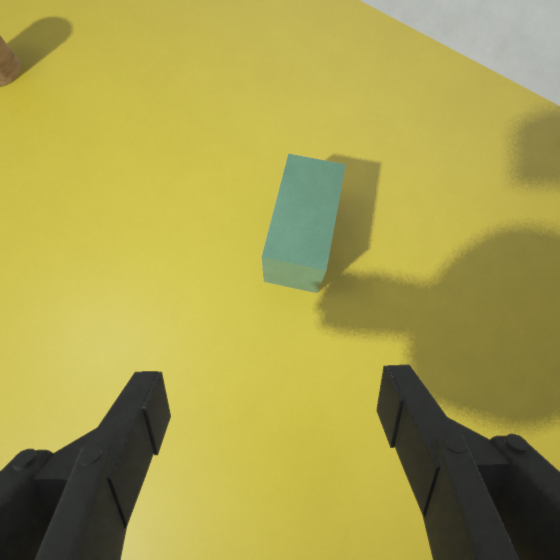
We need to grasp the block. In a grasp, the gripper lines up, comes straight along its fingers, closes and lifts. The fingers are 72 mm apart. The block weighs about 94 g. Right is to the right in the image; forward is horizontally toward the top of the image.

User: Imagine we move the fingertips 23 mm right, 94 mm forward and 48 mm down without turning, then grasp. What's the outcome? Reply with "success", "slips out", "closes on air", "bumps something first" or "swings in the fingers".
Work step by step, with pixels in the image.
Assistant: Open fingertips: [252, 220] and [377, 219]
Their height above the table: 39 mm
Way in: clear.
The fingers overlap it by 13 mm from their tips.
Width at the pads: 38 mm
Once gripped, the pads press on it about 10° from head-on.
Weight: about 94 g
Center of mass: [303, 225]
The pads can hold that.
Answer: success
